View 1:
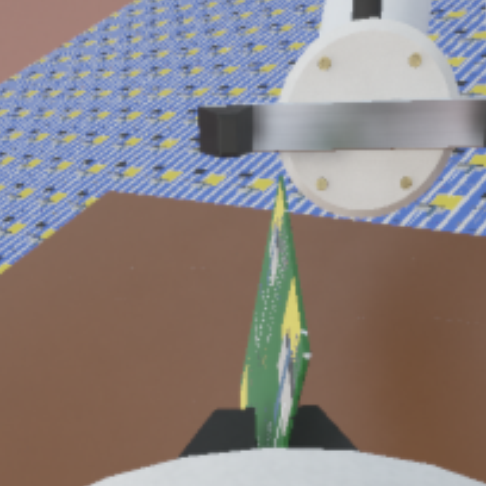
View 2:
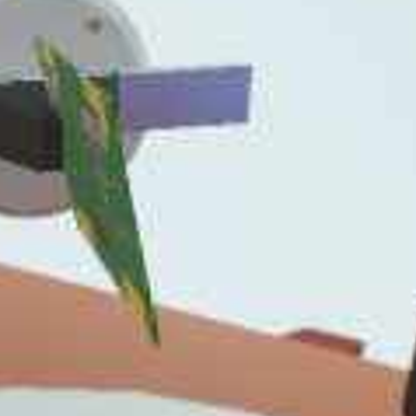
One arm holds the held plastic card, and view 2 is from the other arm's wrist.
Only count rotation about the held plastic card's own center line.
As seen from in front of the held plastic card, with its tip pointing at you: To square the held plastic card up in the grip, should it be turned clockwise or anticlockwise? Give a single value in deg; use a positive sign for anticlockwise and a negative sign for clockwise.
-12
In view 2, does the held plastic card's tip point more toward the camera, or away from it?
toward
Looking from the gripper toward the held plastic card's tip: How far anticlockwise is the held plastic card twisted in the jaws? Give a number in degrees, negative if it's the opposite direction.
-12
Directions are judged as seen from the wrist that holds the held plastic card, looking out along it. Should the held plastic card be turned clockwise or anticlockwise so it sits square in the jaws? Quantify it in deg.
anticlockwise, 12°
